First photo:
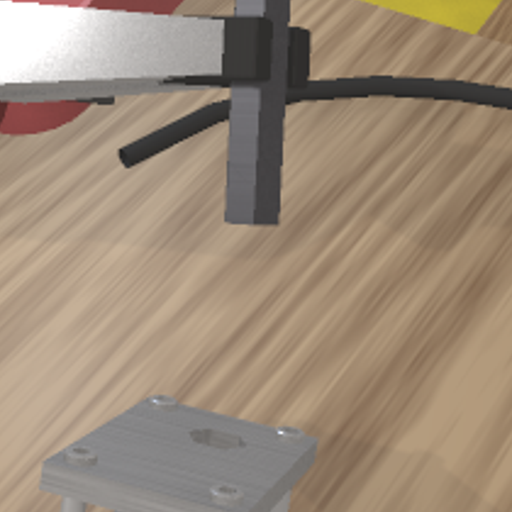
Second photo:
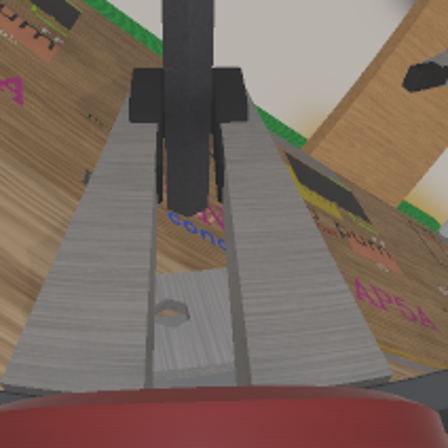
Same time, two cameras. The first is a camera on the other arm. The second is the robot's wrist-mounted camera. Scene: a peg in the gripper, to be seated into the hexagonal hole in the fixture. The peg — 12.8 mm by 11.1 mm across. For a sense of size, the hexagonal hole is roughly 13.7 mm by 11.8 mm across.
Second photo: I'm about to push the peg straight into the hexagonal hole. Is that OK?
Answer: Not yet. Tilt the peg's tail end 2° right and 8° away from the camera, pivoting on its tip. Twist it 10° counterclockwise, as seen from its tail end. Move the peg 3 mm left and 2 mm towards the camera. Then guide it straight in.

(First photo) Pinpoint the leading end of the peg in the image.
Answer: [251, 223]

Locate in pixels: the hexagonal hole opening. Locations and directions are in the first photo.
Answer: [217, 438]

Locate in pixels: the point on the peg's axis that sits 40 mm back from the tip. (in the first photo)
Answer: [261, 30]

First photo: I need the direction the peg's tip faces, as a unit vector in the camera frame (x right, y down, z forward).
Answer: [-0.05, 1.00, 0.08]

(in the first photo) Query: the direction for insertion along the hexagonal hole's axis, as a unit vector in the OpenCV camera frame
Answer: [-0.16, 0.97, 0.19]

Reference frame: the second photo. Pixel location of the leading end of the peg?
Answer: [187, 200]

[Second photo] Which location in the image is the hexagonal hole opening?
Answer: [170, 313]

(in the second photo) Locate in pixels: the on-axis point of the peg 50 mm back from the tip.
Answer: [187, 48]

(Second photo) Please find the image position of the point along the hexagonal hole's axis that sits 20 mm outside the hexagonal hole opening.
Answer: [172, 273]

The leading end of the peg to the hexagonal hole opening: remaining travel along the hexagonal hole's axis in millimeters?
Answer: 49 mm

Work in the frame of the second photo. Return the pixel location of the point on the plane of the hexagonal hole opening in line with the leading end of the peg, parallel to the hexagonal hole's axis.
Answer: [180, 310]

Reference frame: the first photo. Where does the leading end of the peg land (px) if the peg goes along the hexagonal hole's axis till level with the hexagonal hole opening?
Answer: [215, 443]

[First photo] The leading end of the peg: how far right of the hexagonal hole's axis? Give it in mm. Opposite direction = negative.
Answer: 0
